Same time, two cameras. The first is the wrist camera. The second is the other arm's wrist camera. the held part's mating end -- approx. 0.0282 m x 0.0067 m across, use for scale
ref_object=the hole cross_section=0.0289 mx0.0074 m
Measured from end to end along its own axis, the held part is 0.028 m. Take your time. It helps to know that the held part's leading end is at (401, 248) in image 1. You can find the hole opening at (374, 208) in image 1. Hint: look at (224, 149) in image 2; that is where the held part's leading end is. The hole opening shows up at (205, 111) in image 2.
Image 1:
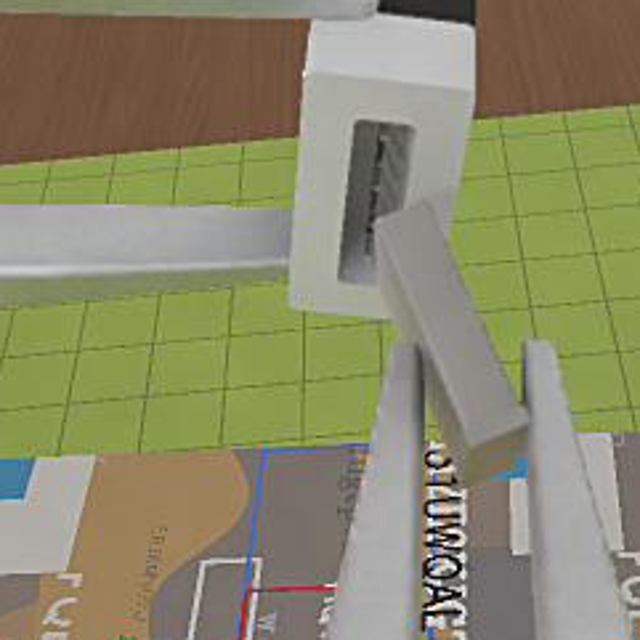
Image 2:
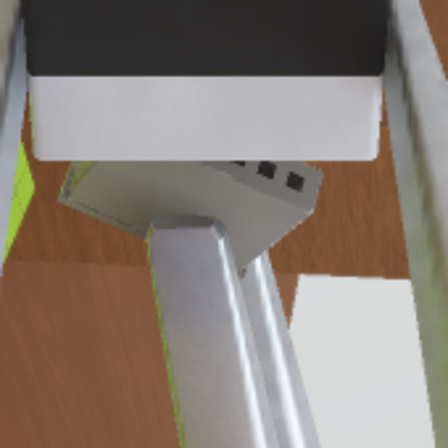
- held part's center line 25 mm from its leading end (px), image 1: (483, 435)
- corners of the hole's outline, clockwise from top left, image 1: (354, 118), (416, 125), (391, 288), (336, 282)
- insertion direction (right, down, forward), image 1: [0.02, -0.76, 0.65]
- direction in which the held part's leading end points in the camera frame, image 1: [-0.39, -0.89, 0.22]
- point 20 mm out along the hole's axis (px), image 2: (205, 233)
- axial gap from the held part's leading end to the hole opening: 8.9 mm
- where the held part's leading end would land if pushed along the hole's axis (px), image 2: (224, 94)
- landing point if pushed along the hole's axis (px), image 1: (404, 198)
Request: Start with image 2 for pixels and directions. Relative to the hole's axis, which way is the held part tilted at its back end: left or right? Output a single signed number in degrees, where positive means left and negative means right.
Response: 21
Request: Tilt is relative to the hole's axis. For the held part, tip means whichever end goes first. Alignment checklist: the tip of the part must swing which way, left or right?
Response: left
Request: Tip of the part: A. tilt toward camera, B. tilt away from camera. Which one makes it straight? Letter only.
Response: B
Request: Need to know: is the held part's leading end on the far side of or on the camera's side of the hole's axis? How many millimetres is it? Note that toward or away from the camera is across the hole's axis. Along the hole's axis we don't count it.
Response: far side, 3.6 mm
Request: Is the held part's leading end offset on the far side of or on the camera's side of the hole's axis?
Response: far side
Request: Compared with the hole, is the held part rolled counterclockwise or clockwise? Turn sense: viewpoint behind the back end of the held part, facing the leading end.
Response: counterclockwise
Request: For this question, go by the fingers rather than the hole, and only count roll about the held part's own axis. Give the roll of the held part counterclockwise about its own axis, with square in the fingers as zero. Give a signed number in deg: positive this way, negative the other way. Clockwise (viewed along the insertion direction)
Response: -3
